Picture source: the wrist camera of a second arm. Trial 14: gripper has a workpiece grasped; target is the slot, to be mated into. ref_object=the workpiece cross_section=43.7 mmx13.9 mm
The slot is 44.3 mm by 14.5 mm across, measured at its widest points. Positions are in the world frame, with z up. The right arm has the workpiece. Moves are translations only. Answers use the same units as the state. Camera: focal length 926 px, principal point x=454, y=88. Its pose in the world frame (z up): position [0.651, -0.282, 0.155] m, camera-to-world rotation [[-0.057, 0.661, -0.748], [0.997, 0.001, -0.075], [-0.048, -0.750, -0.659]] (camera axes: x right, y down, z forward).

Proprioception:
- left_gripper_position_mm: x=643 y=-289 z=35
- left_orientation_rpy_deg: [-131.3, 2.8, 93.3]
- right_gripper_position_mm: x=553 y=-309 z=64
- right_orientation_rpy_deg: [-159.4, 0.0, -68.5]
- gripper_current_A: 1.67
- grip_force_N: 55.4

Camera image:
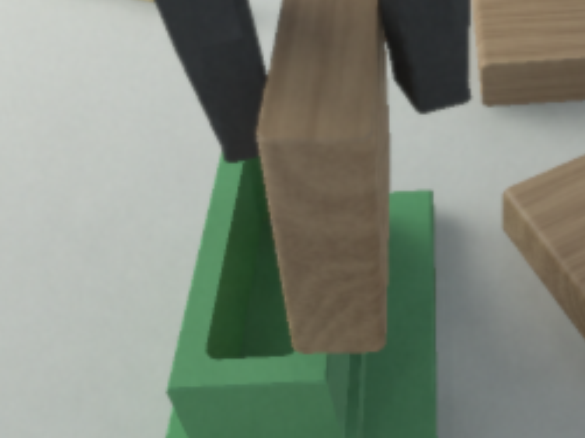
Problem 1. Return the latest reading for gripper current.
1.67 A

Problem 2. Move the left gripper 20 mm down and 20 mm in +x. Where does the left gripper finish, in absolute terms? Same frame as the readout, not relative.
x=663 y=-289 z=15
